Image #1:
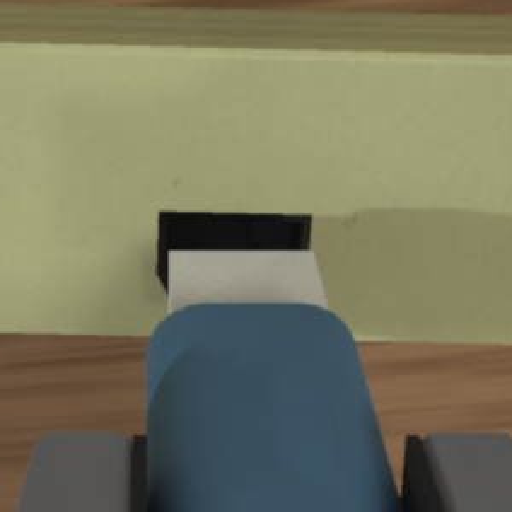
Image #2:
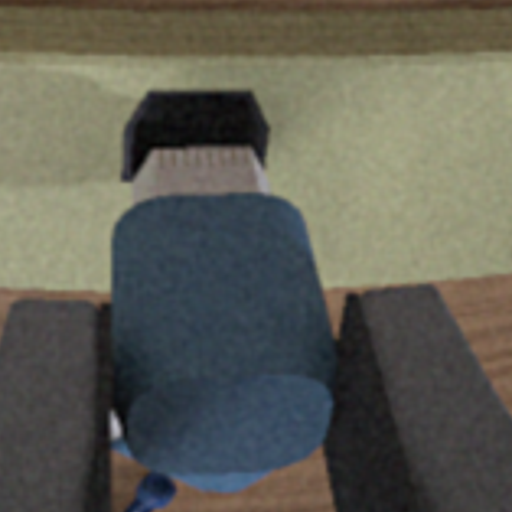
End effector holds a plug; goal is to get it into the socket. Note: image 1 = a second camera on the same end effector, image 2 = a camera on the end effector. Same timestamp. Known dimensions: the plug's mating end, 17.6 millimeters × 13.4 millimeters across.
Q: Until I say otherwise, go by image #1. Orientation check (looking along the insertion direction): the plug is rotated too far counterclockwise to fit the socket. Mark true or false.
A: True
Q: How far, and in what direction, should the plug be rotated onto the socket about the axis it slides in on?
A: 1.6 degrees clockwise
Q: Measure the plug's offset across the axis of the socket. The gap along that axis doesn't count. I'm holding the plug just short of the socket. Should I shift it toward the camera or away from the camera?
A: I should shift it away from the camera.
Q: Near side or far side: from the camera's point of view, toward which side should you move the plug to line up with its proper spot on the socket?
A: Far side
